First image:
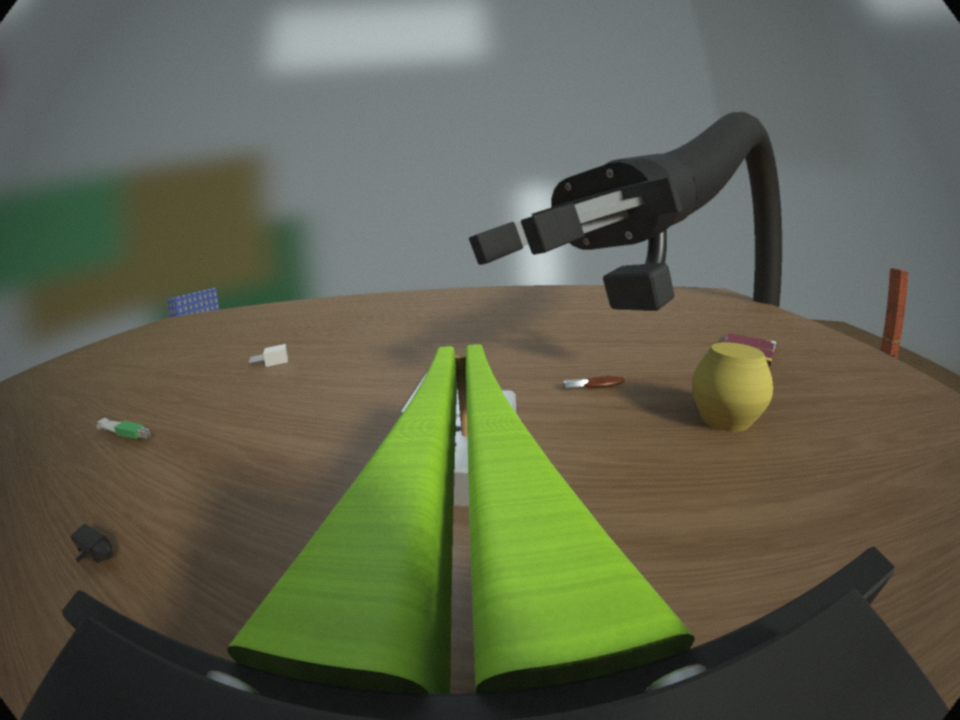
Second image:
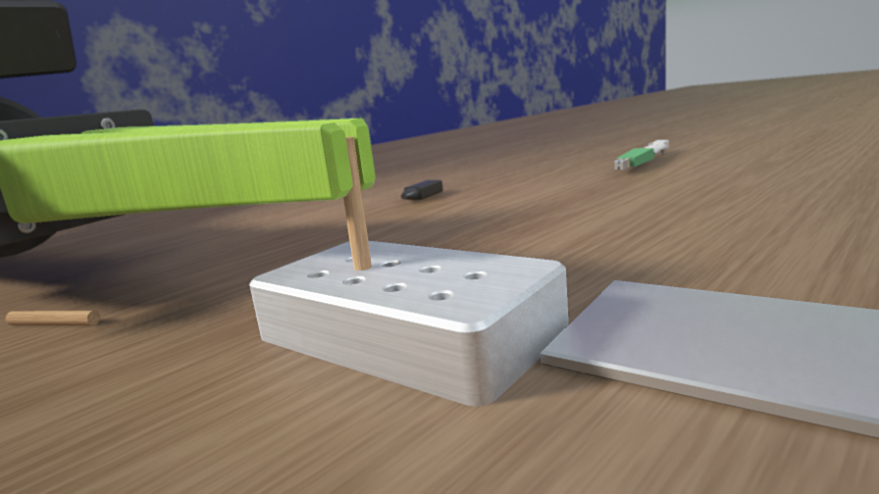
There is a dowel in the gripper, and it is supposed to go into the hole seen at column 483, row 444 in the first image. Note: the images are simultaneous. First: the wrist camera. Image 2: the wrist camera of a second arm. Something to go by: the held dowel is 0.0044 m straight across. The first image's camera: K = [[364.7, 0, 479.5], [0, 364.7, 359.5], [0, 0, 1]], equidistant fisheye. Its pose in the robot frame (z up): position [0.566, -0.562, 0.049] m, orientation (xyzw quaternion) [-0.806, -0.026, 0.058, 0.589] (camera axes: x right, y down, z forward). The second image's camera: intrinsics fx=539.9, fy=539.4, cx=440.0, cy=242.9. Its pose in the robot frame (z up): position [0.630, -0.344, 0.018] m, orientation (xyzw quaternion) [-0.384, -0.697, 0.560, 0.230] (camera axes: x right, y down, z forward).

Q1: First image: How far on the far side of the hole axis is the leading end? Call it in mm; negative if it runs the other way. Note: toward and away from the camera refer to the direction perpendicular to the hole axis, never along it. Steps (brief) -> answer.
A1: The first image: leading end at (467, 433), hole at (483, 444)
The second image: leading end at (362, 267), hole at (318, 274)
Let g be the gap along the axis, d the offset away from the first image's camera, and s the offset to the right in the first image
s ≈ -6.0 mm
In the first image it looks 4.8 mm out along the axis: 0.86 g + 0.51 d + 0.01 s = 4.8
In the second image it looks -0.4 mm out along the axis: 0.96 g - 0.2 d - 0.21 s = -0.4
Solving: g = 0.2 mm, d = 9.2 mm
So: 9.2
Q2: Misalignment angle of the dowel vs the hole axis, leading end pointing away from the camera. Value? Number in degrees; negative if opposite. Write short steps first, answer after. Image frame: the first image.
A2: If it were straight, the dowel would be seen about 61° from end-on
It's seen about 62° from end-on
Its tail end leans 62 - 61 = 1° further from the camera, so its leading end points nearer to the camera
So: -1
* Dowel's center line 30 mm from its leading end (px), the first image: (460, 360)
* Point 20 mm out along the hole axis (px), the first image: (480, 395)
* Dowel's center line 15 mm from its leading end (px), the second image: (354, 208)
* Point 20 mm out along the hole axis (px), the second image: (303, 194)
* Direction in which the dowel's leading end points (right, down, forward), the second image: [0.10, 0.96, 0.28]
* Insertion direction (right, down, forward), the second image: [0.11, 0.96, 0.27]
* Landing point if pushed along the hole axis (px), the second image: (363, 268)
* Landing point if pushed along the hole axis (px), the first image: (467, 434)
